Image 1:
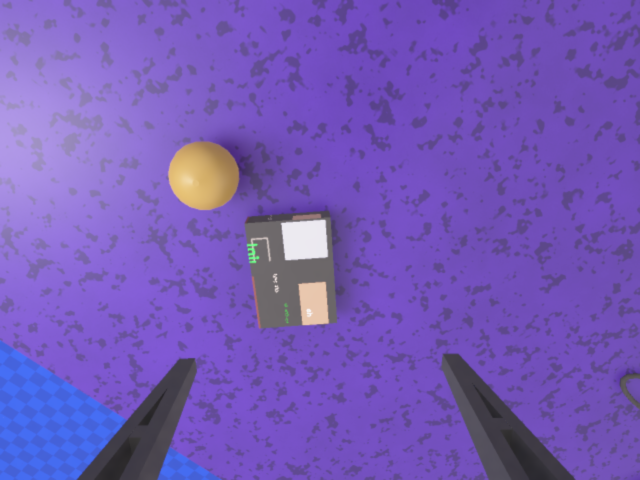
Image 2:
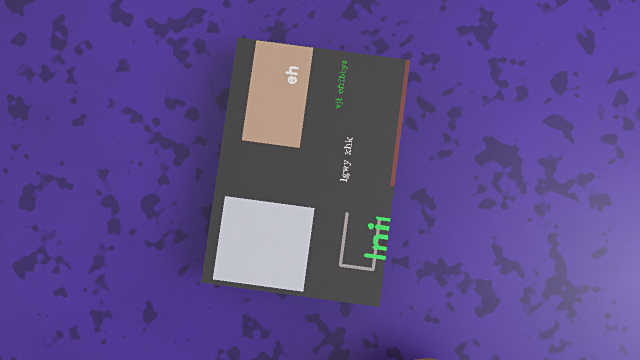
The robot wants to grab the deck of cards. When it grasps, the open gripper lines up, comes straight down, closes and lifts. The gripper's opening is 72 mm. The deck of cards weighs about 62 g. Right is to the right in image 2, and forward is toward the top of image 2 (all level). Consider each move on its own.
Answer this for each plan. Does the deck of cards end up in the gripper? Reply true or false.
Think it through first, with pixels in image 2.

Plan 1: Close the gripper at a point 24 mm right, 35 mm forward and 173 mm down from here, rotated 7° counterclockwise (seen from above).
Open fingertips: (196, 193) and (407, 208)
Their height above the table: 9 mm
Way in: clear.
The fingers overlap it by 7 mm from their tips.
Width at the pads: 57 mm
Once gripped, the pads press on it head-on.
Weight: about 62 g
Center of mass: (307, 171), 10 mm horizontally from the middle of where it's gripped
The pads can hold that.
Answer: true

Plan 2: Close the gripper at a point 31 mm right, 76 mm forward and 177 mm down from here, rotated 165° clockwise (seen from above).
Open fingertips: (221, 91) and (425, 76)
Their height above the table: 6 mm
Way in: clear.
The fingers overlap it by 11 mm from their tips.
Width at the pads: 60 mm
Once gripped, the pads press on it about 5° from head-on.
Weight: about 62 g
Center of mass: (307, 171), 32 mm horizontally from the middle of where it's gripped
The pads can hold that.
Answer: true

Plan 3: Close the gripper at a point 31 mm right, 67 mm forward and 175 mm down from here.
Open fingertips: (221, 87) and (424, 126)
Their height above the table: 8 mm
Way in: clear.
The fingers overlap it by 9 mm from their tips.
Width at the pads: 57 mm
Once gripped, the pads press on it head-on.
Weight: about 62 g
Center of mass: (307, 171), 23 mm horizontally from the middle of where it's gripped
The pads can hold that.
Answer: true
